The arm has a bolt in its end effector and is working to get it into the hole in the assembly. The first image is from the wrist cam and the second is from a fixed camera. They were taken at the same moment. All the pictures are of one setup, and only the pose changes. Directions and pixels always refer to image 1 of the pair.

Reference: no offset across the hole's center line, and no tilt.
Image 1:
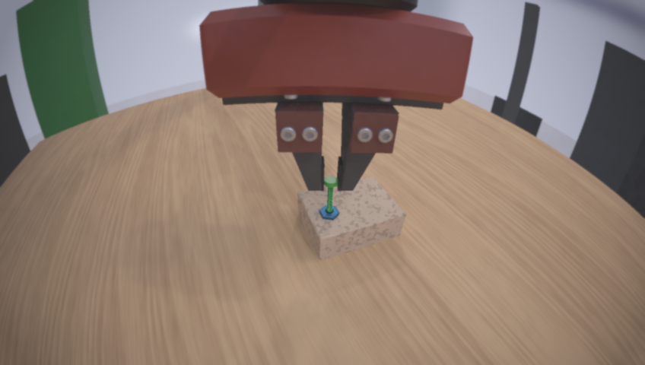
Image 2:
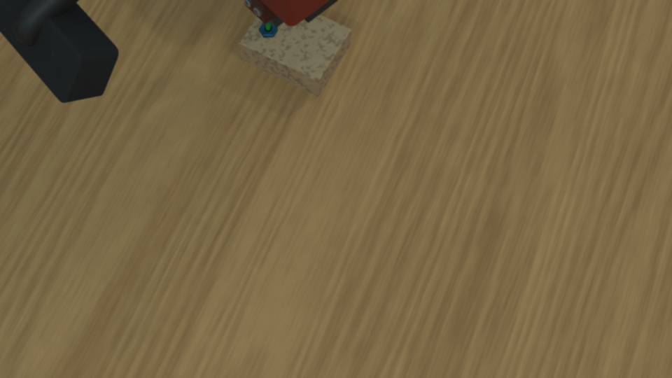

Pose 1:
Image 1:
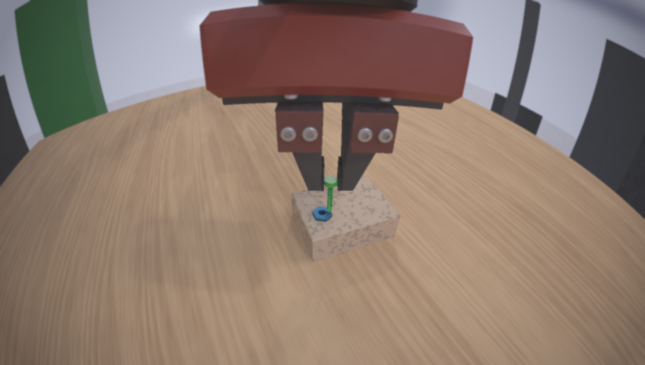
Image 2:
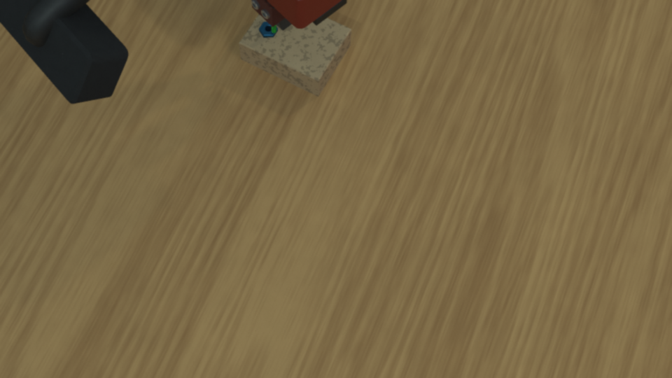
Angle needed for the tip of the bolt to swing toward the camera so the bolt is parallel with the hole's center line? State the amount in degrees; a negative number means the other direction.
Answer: -0.8

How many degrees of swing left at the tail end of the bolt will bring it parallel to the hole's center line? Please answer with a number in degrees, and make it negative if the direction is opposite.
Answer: 0.0

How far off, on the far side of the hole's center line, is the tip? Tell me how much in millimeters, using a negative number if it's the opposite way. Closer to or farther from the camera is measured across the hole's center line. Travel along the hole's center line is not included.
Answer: 1.4
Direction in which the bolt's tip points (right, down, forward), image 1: [-0.02, 0.81, 0.59]

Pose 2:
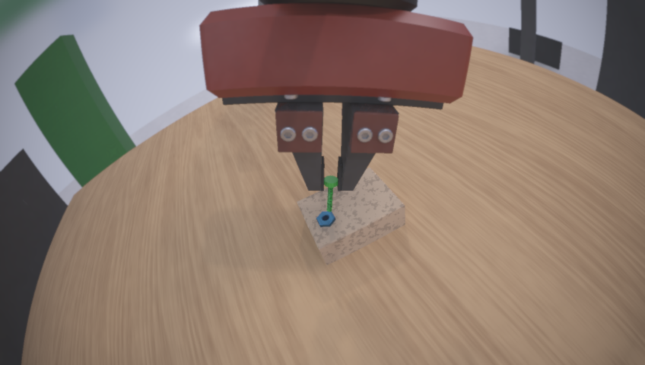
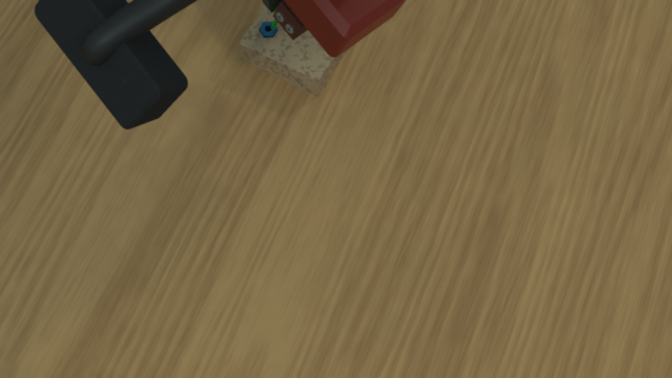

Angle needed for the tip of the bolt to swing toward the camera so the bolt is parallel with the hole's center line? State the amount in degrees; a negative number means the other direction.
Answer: -2.2

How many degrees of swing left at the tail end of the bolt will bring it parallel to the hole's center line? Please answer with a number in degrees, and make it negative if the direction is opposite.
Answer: 17.2

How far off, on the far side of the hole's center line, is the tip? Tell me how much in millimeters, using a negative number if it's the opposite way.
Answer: 0.0
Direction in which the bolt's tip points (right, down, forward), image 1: [-0.02, 0.81, 0.59]
